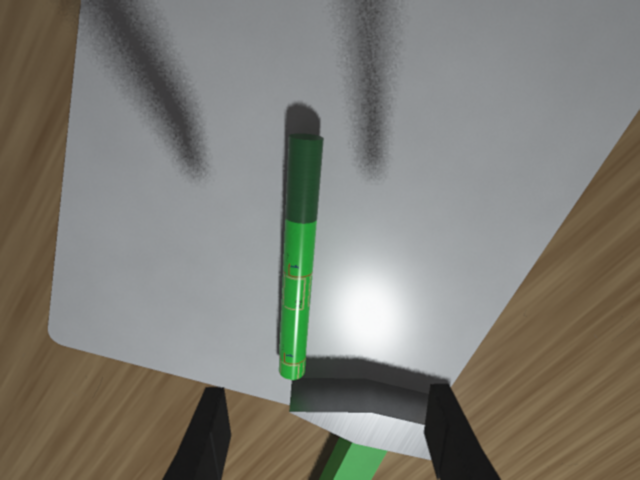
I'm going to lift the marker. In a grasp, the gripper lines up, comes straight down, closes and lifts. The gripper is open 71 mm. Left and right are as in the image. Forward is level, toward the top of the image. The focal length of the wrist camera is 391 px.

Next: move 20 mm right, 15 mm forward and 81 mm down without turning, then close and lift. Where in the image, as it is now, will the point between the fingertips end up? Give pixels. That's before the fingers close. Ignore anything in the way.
[362, 264]

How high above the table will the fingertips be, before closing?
9 mm

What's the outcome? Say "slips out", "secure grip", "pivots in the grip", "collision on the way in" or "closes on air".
collision on the way in
